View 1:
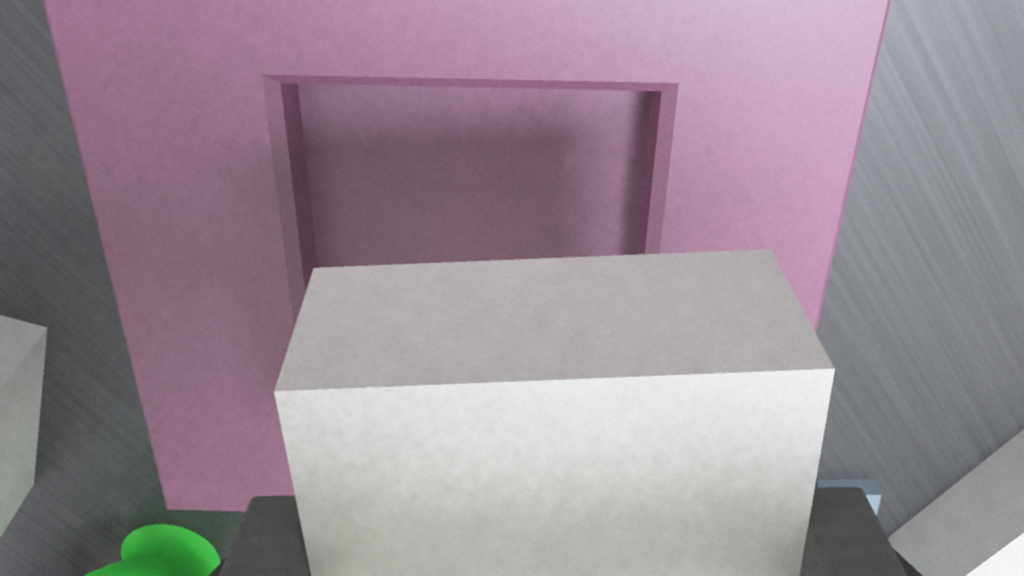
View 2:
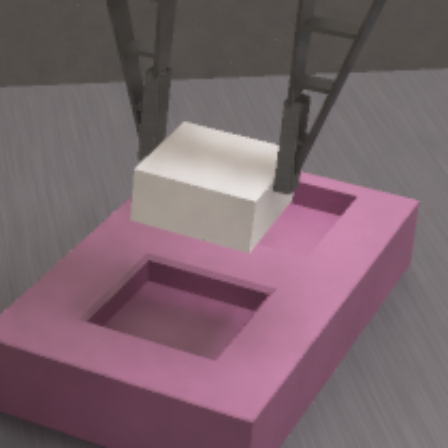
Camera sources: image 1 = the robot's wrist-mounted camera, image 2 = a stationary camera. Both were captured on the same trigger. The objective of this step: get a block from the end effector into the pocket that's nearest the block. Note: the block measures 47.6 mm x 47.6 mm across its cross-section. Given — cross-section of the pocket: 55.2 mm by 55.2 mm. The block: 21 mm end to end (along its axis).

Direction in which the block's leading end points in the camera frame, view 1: [-0.02, -0.51, 0.86]
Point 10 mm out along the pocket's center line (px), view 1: (467, 292)
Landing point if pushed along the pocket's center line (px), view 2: (207, 308)
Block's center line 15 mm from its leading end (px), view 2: (216, 174)
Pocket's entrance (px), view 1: (471, 258)
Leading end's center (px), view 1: (545, 436)
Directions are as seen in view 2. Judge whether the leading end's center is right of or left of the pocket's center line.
Right
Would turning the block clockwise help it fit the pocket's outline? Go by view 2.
Yes.
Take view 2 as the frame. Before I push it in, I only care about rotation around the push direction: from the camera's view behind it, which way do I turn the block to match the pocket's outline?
Clockwise
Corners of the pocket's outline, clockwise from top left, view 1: (277, 88), (663, 96), (631, 400), (313, 392)
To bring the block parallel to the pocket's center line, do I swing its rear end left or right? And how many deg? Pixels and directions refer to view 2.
3° left
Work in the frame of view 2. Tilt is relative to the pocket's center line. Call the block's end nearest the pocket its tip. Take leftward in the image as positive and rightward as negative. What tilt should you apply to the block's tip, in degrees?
-3°
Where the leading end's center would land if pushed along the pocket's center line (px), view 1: (542, 247)
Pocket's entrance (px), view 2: (179, 303)
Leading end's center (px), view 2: (212, 210)
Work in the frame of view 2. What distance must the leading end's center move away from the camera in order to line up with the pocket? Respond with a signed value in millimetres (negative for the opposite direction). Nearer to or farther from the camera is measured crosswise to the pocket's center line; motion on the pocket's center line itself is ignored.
2
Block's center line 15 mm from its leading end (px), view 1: (553, 530)
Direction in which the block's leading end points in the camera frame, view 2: [-0.07, 0.84, 0.54]
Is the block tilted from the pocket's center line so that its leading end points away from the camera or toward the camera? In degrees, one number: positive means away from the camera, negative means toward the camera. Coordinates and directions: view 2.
0
